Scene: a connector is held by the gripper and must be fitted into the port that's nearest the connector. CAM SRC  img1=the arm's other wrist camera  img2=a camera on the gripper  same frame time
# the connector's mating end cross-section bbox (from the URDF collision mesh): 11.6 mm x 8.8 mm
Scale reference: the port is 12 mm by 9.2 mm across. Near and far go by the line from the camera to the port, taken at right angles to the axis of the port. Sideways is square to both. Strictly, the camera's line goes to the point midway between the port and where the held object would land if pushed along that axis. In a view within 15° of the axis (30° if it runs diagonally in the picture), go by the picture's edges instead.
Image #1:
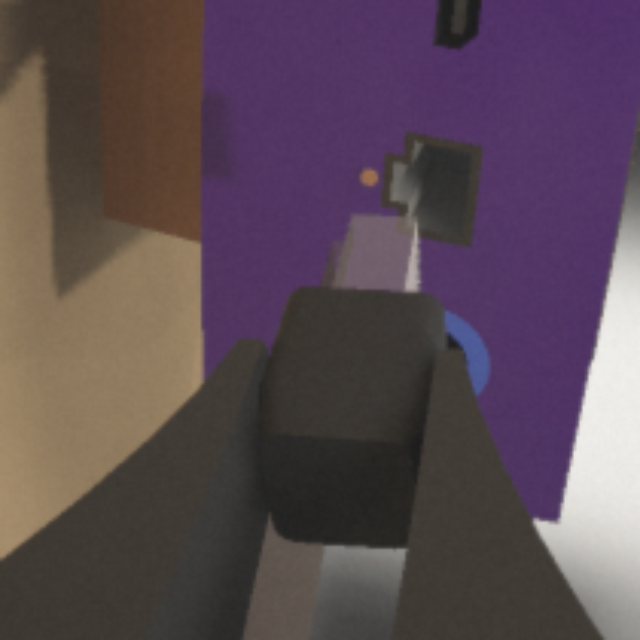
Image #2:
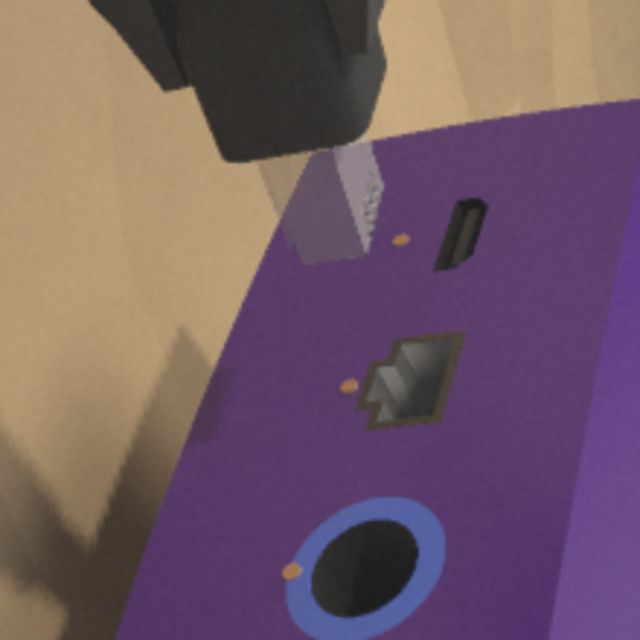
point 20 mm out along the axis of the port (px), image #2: (348, 253)
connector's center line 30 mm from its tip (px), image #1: (347, 460)
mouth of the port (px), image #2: (416, 379)
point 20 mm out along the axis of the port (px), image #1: (396, 284)
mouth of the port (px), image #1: (438, 190)
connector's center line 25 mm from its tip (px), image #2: (279, 27)
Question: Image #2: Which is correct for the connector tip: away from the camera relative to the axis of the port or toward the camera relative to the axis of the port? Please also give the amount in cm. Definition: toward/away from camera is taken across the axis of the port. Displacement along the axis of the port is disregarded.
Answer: away, 0.34 cm
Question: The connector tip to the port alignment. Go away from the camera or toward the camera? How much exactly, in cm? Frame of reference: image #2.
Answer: toward, 0.34 cm
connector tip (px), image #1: (387, 261)
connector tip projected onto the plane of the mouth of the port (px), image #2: (415, 358)
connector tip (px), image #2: (344, 226)
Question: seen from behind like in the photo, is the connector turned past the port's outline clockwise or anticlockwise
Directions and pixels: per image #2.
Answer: anticlockwise
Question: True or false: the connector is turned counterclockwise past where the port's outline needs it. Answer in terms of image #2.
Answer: True
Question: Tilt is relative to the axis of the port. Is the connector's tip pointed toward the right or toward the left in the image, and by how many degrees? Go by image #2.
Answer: Toward the left, 7°
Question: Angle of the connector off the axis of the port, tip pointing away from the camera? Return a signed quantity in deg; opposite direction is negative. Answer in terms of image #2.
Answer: 4
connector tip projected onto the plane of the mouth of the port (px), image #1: (433, 164)
